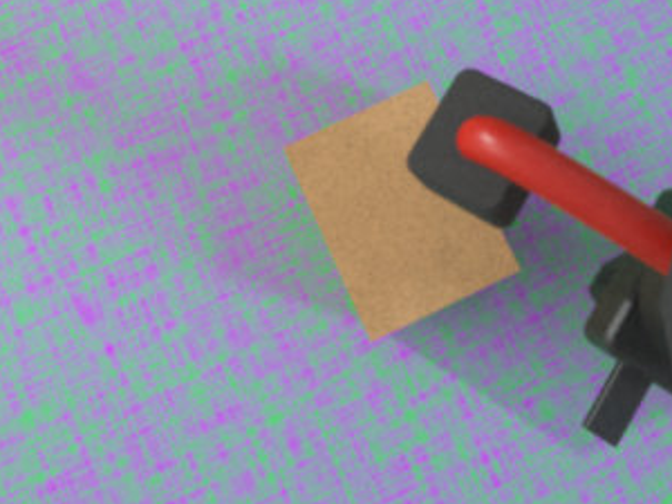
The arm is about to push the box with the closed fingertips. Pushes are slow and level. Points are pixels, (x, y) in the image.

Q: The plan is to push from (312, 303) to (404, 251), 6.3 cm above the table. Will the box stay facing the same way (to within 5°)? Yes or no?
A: No
